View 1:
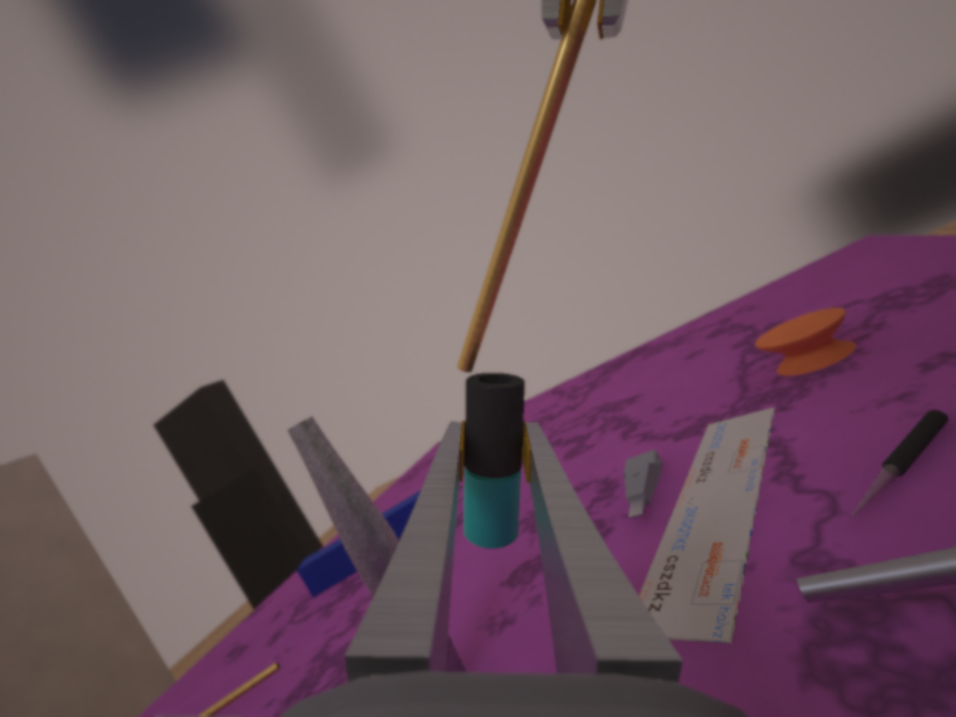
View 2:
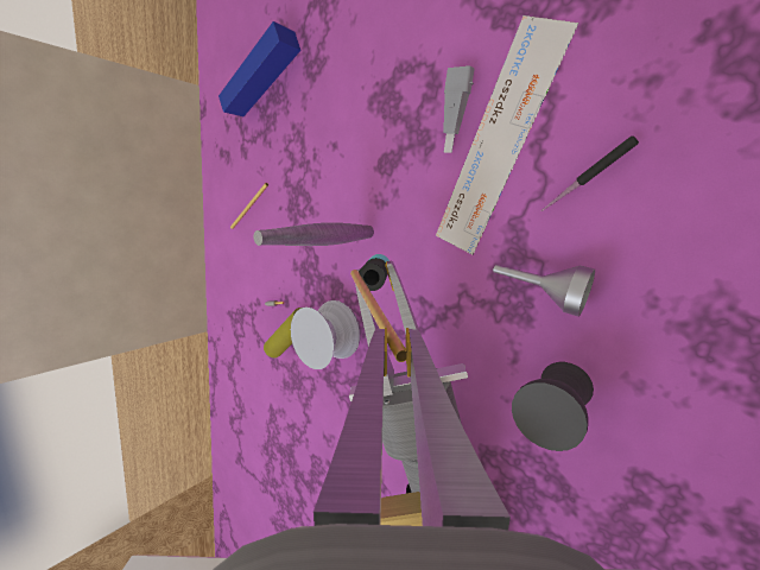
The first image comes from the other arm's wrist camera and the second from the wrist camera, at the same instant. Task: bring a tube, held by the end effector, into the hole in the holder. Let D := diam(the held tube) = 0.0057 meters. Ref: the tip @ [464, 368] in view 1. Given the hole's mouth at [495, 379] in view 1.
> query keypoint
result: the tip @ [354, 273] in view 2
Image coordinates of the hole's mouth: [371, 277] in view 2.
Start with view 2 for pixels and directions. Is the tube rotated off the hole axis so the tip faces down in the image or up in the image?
up
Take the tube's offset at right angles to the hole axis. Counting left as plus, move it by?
-12 mm
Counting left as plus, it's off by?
12 mm
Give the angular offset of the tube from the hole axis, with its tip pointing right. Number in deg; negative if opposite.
-19
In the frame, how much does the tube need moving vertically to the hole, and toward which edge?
3 mm, toward the bottom edge
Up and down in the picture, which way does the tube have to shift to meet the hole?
Down
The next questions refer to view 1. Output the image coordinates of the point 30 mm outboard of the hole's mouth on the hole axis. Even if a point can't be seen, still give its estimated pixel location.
[497, 289]
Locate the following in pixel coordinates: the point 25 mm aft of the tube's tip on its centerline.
[486, 302]
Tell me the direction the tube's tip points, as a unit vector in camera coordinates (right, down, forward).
[-0.29, 0.86, 0.41]
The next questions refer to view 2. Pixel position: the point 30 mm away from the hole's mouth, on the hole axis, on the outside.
[366, 286]
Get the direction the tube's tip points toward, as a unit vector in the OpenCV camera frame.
[-0.23, -0.32, 0.92]
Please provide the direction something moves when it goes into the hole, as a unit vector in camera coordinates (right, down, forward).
[0.09, -0.20, 0.97]
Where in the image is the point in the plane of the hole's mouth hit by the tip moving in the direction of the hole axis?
[355, 272]
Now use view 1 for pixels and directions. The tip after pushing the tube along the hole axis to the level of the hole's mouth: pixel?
[464, 374]
